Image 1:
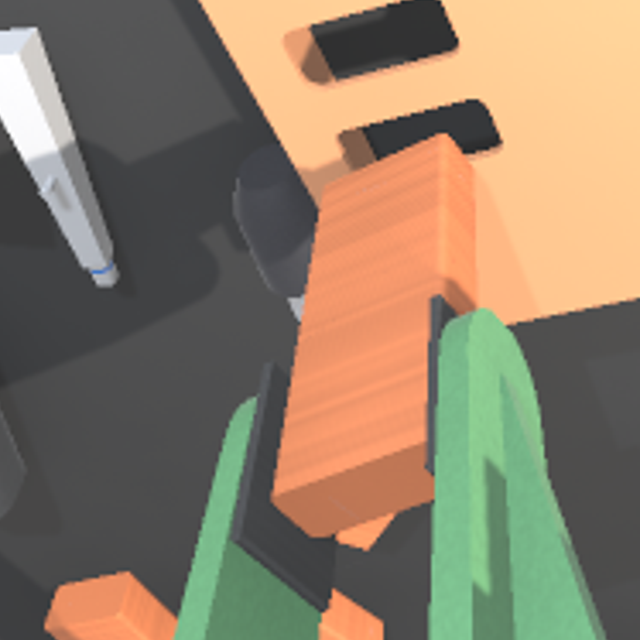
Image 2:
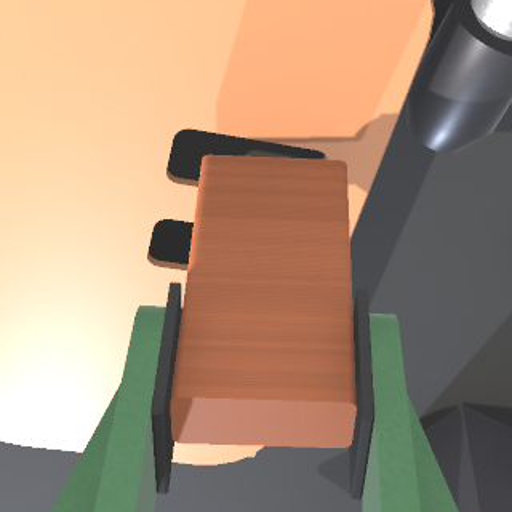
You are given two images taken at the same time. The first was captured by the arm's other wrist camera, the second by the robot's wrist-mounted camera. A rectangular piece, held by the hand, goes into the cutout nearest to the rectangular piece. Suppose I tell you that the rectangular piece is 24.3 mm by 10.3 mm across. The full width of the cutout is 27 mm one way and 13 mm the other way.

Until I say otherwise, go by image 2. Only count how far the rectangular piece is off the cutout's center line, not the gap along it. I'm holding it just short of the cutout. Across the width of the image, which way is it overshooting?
To the right.

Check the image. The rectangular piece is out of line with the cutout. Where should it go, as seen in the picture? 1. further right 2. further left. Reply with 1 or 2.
2

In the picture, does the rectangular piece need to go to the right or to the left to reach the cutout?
It needs to go to the left.

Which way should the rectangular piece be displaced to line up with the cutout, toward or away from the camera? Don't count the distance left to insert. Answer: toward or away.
away

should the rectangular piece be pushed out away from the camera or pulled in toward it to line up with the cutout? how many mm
pushed out away from the camera, 1 mm

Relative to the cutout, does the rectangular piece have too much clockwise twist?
No.

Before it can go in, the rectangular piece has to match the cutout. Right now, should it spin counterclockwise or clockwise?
clockwise

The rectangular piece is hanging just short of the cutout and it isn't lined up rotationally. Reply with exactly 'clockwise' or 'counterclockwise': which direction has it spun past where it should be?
counterclockwise

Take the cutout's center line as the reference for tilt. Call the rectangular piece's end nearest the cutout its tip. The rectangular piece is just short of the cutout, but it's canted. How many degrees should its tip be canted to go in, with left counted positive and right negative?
+2°
